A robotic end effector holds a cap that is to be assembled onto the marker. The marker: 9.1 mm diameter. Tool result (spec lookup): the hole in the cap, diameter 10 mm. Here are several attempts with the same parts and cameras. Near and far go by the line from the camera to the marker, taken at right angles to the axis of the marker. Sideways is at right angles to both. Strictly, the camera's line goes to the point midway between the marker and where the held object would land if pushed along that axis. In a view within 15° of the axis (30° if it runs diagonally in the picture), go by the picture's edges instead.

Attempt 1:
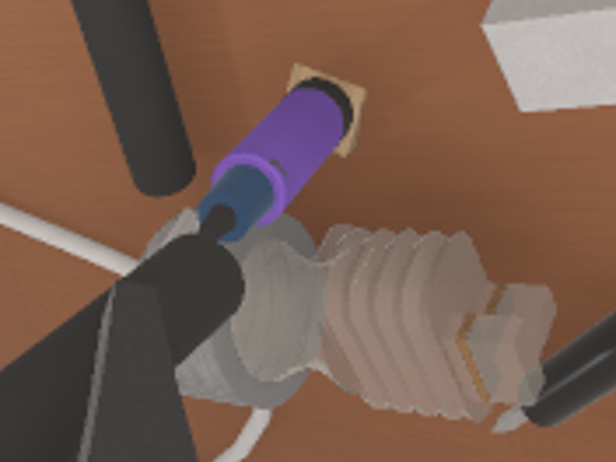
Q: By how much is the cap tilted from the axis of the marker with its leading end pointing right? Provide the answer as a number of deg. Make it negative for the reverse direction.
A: +5.0
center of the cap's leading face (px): [202, 277]
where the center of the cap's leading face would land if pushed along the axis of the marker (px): [227, 249]

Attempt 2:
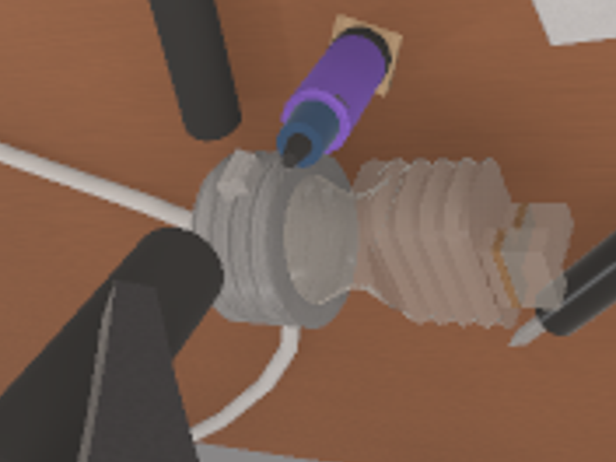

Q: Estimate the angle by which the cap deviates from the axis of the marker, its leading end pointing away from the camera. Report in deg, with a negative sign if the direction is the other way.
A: +1.6
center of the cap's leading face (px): [179, 269]
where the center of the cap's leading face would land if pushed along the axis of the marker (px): [268, 151]

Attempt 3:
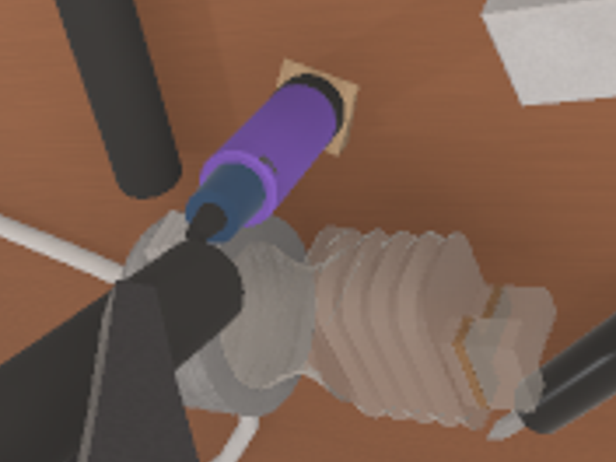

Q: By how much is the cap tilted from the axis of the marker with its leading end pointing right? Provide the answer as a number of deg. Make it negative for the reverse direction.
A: +6.9

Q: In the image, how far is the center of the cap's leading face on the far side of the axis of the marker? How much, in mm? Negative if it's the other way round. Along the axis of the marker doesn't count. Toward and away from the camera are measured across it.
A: +3.7
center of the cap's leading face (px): [202, 284]
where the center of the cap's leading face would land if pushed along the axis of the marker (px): [207, 277]

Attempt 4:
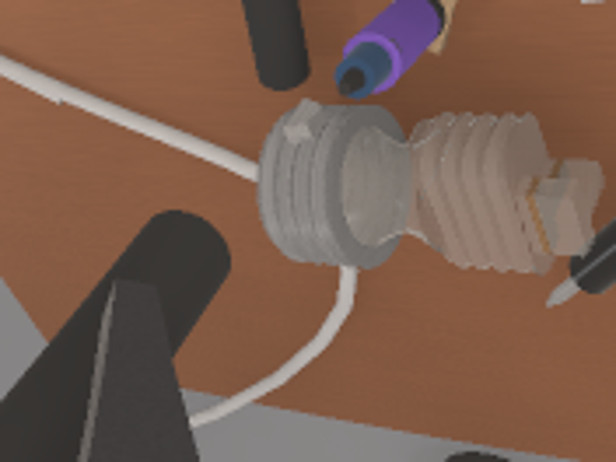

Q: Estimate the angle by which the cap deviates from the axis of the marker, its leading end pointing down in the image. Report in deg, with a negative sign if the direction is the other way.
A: -7.1

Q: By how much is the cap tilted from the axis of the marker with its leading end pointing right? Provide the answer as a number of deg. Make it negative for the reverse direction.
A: -3.6

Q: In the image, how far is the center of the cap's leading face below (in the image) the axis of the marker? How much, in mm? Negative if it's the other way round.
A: -1.3
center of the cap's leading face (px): [186, 250]
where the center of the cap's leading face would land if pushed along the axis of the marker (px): [358, 85]
